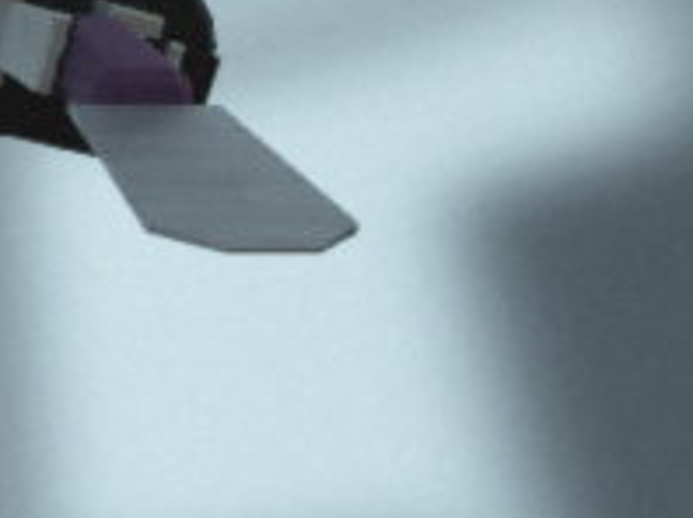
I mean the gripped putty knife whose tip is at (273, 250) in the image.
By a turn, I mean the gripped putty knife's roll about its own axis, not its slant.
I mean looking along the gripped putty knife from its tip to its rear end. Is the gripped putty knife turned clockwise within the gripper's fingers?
no
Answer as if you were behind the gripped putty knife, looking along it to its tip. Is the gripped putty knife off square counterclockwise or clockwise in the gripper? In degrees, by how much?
14° clockwise
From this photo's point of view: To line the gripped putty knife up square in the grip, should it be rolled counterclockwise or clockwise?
clockwise
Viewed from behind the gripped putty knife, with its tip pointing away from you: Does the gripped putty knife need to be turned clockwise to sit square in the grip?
no
